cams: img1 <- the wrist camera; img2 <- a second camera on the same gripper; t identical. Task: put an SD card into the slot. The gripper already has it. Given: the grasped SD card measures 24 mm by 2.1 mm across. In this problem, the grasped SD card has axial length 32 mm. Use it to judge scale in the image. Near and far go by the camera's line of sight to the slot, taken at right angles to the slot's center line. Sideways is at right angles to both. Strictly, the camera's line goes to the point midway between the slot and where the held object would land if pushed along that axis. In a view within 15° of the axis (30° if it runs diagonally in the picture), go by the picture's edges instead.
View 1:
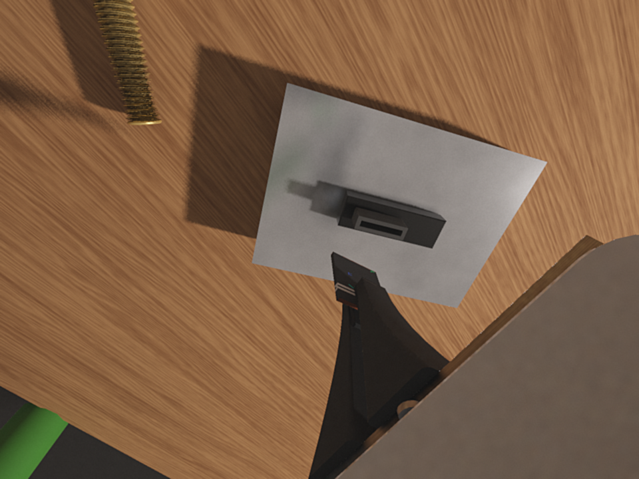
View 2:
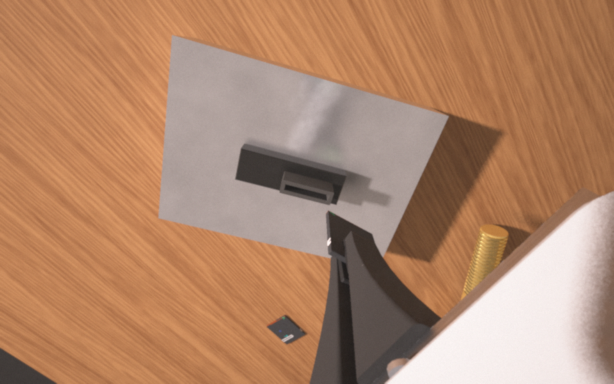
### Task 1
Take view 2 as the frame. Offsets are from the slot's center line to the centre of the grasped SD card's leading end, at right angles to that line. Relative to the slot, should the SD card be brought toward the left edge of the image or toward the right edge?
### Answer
It should be brought toward the left edge.
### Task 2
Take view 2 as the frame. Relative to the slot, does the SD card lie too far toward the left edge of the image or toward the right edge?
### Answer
It lies too far toward the right edge.
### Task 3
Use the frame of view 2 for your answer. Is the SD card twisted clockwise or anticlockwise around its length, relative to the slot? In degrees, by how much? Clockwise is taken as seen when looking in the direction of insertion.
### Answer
Clockwise, 15°
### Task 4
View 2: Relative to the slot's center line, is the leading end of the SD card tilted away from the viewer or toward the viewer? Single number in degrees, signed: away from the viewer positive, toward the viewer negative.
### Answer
2
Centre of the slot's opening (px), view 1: (381,228)
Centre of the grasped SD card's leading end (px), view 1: (353,263)
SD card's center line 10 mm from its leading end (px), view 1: (356,276)
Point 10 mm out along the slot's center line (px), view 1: (384,236)
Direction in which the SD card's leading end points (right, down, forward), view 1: [-0.03, -0.48, 0.88]
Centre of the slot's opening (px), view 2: (306,192)
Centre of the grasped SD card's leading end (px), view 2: (349,223)
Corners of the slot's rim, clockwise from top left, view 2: (285,184), (328,195), (327,200), (284,190)
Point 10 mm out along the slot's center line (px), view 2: (306,200)
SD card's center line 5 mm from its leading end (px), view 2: (350,229)
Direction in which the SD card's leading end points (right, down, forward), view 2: [0.03, -0.39, 0.92]
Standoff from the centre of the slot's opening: 36.0 mm
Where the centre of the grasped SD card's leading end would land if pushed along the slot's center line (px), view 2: (342,191)
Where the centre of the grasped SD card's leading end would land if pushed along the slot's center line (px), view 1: (346,230)
